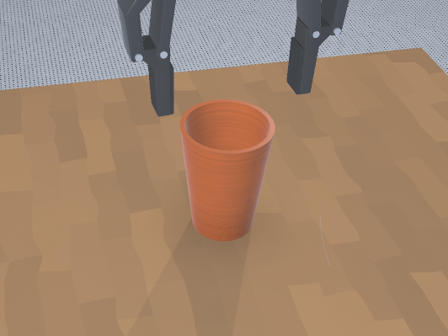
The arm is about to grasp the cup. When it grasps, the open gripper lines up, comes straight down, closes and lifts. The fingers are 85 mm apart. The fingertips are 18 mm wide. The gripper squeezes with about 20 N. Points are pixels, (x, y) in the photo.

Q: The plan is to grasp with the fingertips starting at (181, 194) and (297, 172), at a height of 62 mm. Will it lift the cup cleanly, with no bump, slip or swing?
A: No.
